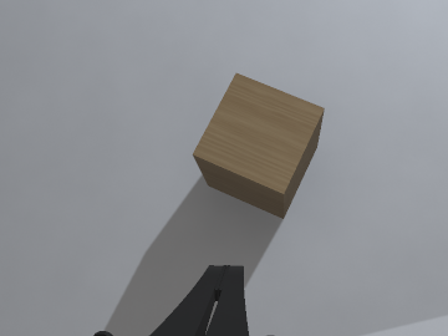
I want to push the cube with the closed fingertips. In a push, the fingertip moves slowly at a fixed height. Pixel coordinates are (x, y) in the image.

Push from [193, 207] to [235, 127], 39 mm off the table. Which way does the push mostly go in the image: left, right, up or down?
up

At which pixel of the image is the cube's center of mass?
[261, 150]

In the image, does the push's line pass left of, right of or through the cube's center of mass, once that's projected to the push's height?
Left of it

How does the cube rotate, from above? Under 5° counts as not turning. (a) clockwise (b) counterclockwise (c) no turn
a
